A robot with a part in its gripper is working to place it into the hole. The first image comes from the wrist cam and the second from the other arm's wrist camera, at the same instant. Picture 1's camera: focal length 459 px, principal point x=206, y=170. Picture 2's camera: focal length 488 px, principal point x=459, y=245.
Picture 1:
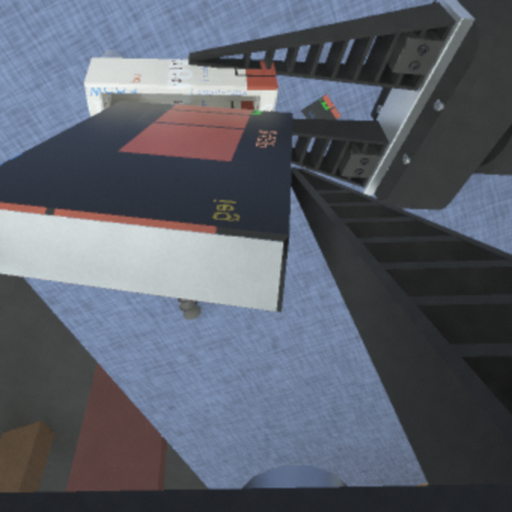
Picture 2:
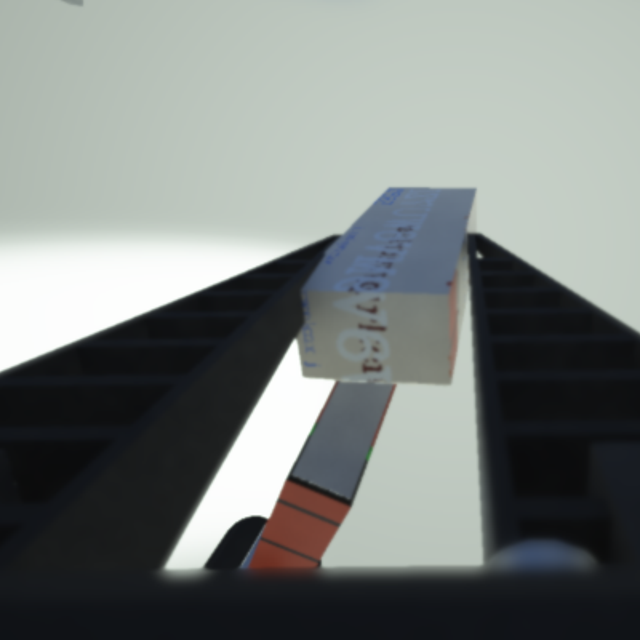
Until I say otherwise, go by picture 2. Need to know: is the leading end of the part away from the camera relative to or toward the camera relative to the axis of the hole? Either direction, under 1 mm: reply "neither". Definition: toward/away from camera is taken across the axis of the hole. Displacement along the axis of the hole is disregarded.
toward

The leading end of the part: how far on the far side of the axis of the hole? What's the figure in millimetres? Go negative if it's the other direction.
-7

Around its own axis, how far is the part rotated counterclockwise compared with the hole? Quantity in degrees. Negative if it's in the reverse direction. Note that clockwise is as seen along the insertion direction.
2

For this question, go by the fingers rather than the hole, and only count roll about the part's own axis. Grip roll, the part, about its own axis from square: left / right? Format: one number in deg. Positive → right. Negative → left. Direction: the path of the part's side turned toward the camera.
4

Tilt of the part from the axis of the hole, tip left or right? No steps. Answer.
right

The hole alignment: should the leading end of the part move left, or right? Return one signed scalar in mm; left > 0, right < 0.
-12

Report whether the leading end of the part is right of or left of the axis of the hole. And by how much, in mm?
left, 12 mm

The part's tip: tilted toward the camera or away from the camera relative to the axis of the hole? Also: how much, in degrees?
toward, 19 deg

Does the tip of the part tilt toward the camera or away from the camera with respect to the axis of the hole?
toward
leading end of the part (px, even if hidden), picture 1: x=204, y=125
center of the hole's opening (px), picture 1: x=181, y=110
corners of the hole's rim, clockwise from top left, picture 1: x=100, y=93, x=261, y=96, x=256, y=126, x=105, y=124
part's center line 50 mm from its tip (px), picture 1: x=173, y=165
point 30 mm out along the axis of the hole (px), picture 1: x=179, y=157
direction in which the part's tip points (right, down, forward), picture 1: [0.18, -0.33, 0.93]
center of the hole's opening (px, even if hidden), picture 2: x=404, y=295
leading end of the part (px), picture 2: x=369, y=377
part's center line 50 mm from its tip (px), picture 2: x=325, y=467
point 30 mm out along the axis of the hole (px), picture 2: x=410, y=383
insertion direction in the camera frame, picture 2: [-0.02, -0.94, -0.35]
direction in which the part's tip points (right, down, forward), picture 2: [0.39, -0.75, -0.53]
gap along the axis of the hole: 21 mm
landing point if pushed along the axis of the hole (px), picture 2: x=363, y=310
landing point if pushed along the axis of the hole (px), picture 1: x=203, y=94

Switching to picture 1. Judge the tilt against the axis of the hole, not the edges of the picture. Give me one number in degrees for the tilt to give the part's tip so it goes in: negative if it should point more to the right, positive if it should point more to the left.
+12°
